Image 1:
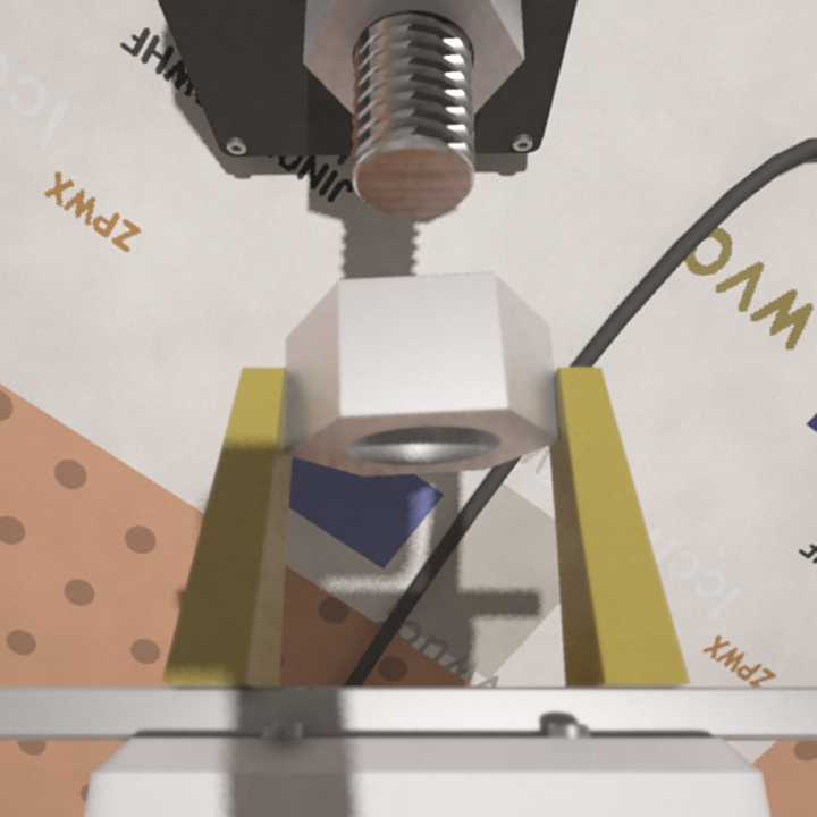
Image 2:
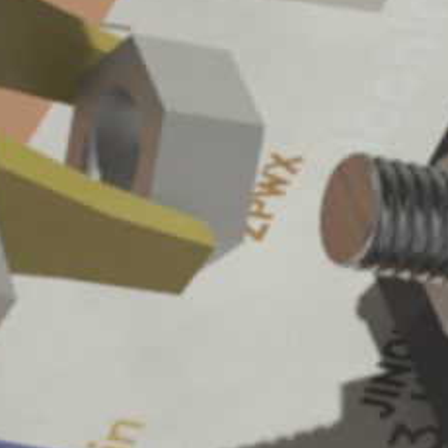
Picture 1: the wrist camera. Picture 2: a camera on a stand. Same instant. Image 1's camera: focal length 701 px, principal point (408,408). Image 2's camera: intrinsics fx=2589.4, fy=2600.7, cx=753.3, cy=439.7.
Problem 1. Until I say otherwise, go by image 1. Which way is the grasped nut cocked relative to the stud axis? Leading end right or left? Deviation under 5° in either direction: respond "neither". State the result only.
neither
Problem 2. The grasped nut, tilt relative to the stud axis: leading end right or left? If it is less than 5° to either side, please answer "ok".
ok
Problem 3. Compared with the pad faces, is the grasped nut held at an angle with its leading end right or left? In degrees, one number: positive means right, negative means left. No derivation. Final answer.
-3
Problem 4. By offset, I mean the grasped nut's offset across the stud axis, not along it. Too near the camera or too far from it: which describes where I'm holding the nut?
Too near the camera.
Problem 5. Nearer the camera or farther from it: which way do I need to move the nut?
Farther from it.
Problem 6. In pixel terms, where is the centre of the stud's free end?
(413,185)
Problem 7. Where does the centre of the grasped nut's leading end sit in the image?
(417,329)
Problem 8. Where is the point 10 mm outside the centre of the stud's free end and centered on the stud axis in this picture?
(413,232)
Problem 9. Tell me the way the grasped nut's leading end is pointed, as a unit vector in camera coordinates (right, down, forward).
[-0.05, -0.95, 0.30]
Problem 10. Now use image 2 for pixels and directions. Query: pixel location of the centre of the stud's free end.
(345,209)
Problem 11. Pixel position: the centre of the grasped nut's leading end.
(209,166)
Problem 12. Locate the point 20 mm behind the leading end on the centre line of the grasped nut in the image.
(112,151)
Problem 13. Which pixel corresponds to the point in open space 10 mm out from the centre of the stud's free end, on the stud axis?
(300,201)
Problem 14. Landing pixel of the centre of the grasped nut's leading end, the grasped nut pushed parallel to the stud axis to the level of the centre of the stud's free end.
(356,192)
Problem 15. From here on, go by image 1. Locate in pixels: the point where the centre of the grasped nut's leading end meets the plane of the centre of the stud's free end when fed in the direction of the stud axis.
(416,168)
